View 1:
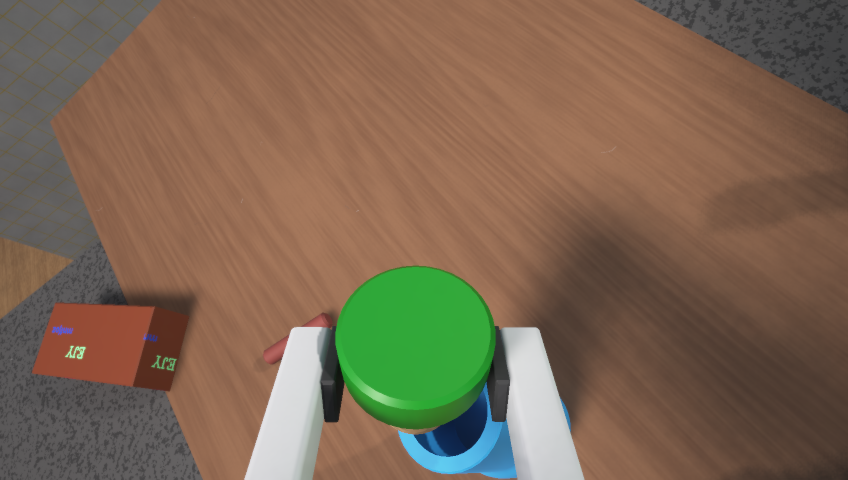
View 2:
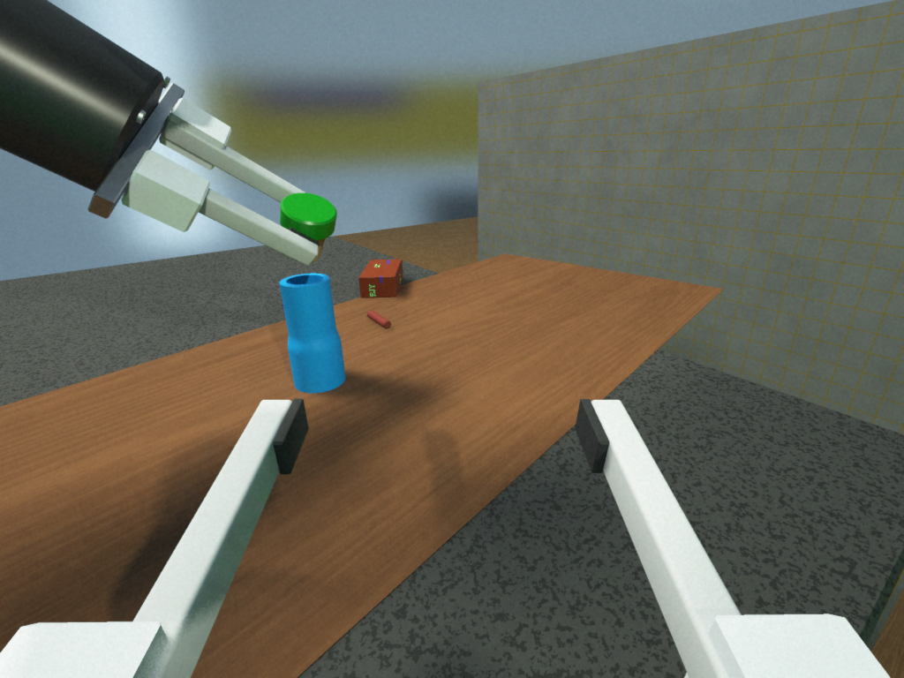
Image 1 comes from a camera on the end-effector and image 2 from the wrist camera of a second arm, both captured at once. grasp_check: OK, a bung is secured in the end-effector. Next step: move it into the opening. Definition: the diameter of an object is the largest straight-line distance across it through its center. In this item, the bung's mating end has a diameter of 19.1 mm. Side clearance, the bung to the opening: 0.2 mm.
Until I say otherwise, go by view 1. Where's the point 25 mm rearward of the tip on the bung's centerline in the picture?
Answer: (415, 340)

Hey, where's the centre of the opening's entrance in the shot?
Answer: (446, 410)

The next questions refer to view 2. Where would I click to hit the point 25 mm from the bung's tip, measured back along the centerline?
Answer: (308, 214)

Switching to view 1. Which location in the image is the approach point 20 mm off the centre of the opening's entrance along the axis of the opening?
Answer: (407, 402)

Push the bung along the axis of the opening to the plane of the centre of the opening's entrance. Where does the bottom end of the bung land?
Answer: (442, 402)

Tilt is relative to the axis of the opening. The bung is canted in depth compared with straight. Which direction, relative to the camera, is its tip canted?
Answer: Away from the camera

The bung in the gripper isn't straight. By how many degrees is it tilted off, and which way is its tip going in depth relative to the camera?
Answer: 22°, tip away from the camera

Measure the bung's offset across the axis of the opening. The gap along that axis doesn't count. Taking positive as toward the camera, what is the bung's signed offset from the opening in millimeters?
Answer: -1 mm

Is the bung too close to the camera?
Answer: No.

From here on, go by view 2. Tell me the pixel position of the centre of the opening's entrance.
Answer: (304, 279)

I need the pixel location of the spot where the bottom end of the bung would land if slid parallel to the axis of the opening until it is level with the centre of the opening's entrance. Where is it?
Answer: (308, 278)

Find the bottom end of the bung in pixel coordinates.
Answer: (304, 253)

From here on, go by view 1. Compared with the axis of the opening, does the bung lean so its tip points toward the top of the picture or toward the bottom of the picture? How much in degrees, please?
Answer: down, 21°

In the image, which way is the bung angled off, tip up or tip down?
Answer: Tip down

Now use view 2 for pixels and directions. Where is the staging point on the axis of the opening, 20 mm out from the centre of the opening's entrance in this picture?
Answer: (299, 242)

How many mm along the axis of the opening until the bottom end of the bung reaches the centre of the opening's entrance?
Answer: 14 mm

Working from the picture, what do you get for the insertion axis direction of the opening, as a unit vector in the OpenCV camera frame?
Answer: [0.02, 0.92, 0.38]

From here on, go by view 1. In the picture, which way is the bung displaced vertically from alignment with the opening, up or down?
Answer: Up

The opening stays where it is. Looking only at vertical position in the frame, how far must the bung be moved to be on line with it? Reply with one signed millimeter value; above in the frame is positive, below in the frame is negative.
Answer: -2 mm

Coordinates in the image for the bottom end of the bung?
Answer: (415, 396)

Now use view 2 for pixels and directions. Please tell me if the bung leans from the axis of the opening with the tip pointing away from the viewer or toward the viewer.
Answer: away

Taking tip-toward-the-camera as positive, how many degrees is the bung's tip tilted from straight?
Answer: -28 degrees

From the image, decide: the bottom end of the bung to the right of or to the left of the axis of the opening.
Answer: right

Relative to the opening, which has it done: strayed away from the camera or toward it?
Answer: away

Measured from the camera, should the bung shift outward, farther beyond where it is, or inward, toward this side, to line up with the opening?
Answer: Inward
